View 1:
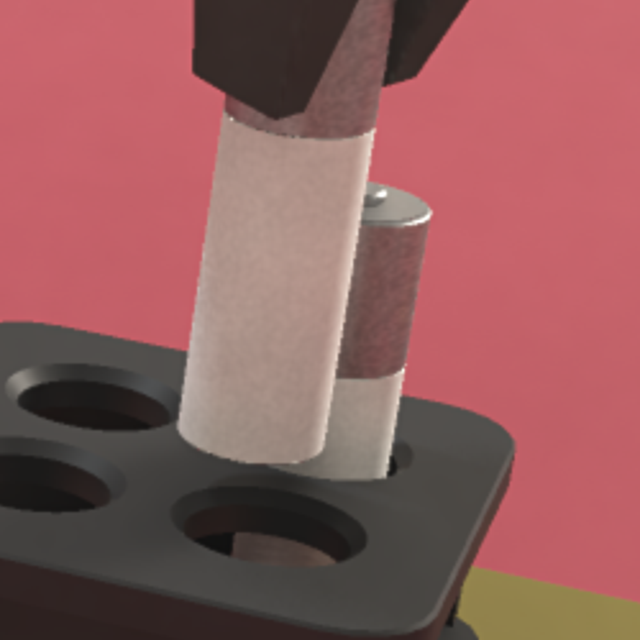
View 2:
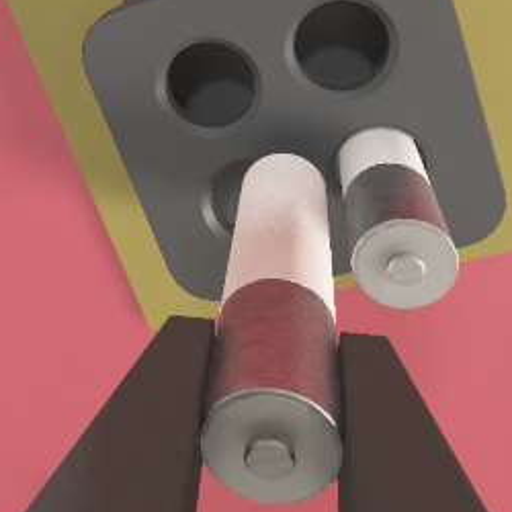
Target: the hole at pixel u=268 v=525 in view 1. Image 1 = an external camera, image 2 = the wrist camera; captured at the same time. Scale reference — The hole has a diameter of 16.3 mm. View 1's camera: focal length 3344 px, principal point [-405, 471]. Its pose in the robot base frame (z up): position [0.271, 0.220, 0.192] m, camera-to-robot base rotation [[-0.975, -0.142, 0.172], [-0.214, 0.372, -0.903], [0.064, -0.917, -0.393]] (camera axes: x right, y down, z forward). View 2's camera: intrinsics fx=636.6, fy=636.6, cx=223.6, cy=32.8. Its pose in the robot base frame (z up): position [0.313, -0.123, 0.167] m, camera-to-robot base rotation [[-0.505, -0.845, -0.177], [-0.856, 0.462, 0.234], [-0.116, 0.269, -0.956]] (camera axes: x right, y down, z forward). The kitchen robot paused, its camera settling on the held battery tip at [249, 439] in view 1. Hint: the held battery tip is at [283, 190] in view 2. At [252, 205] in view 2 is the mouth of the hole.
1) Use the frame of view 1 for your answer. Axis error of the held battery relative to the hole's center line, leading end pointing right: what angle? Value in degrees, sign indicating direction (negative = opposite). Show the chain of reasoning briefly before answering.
Leading end at [249, 439]
30 mm back along its center line: [294, 149]
If it were straight, that would be at [294, 149]
The difference has a component of 0.0 px right
At about 10.66 px/mm, that's 0.0 / 10.66 = 0.0 mm
Its tail end leans asin(0.0 / 30) = 0° that way
So: 0
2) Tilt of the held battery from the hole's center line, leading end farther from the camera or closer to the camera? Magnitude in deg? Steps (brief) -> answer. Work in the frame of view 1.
If it were straight, the held battery would be seen about 69° from end-on
It's seen about 69° from end-on
Its tail end leans 69 - 69 = 0°
So: 0°
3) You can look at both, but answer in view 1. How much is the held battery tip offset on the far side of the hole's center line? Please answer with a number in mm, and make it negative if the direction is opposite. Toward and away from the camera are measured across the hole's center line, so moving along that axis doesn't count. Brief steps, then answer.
View 1: leading end at [249, 439], hole at [268, 525]
View 2: leading end at [283, 190], hole at [252, 205]
Let g be the gap along the axis, d the offset away from view 1's camera, and s the offset to the right in view 1
s ≈ -3.0 mm
In view 1 it looks 8.2 mm out along the axis: 0.92 g + 0.39 d = 8.2
In view 2 it looks 4.9 mm across the axis (right is positive): 0.82 d + 0.58 s = 4.9
Solving: g = 5.5 mm, d = 8.1 mm
So: +8.1
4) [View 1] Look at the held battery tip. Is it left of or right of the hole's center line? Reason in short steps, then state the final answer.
Leading end at [249, 439], hole at [268, 525]
Gap along the axis ≈ 5.4 mm
Pushed straight in, it lands at [242, 489]
Its miss has a component of 31.4 px left
Scale that way ≈ 10.34 px/mm
Offset = 31.4 / 10.34 = 3.0 mm
So: Left
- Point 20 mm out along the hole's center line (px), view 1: [298, 333]
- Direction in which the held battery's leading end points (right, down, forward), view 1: [-0.06, 0.92, 0.39]
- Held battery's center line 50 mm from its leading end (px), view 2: [270, 451]
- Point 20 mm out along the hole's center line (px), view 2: [243, 274]
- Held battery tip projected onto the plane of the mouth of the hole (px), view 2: [284, 175]
